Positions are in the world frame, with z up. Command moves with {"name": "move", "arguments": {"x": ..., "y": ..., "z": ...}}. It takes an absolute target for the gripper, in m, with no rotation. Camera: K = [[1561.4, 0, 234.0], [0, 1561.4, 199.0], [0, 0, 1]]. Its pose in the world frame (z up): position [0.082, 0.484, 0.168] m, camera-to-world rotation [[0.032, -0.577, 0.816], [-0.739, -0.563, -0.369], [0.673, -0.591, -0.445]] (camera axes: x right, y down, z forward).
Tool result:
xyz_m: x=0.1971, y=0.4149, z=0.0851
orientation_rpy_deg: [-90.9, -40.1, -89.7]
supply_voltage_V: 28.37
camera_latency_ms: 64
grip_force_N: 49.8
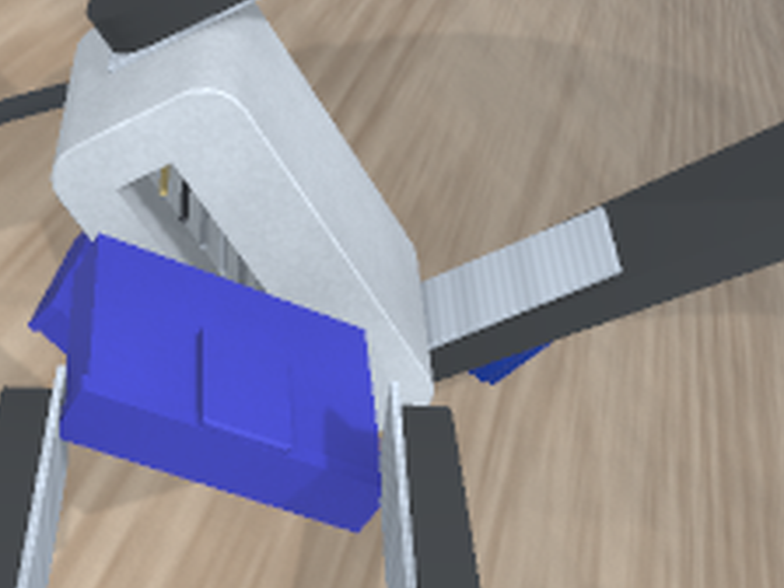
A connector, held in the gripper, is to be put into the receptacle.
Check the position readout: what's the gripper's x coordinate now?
0.1971 m
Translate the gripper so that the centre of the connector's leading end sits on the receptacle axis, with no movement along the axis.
{"name": "move", "arguments": {"x": 0.1971, "y": 0.4150, "z": 0.0852}}
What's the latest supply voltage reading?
28.37 V
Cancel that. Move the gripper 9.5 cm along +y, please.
{"name": "move", "arguments": {"x": 0.1971, "y": 0.5099, "z": 0.0851}}
